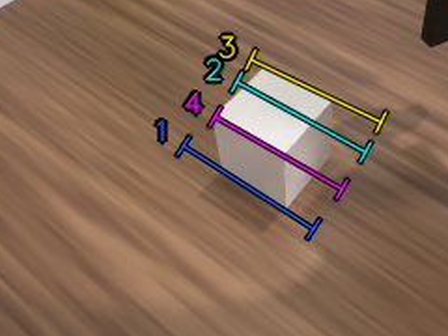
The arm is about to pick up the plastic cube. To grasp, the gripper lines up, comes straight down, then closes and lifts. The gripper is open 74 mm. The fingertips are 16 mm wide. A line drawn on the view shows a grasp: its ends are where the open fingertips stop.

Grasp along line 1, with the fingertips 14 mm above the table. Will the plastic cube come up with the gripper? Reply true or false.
false
